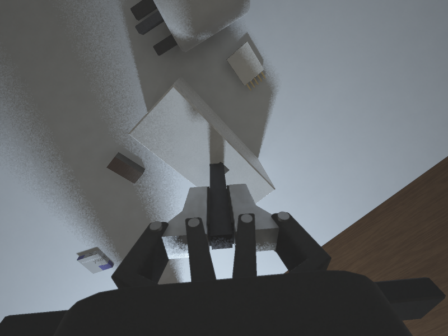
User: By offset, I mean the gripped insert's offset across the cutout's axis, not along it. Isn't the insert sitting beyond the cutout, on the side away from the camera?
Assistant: No

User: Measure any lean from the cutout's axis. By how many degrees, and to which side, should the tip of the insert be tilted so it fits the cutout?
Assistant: 3° to the left

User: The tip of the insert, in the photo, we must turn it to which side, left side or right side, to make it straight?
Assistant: left

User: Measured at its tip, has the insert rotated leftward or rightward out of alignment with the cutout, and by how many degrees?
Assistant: Rightward, 3°

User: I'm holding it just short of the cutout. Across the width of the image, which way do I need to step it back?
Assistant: To the right.

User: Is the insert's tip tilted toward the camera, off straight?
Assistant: Yes.
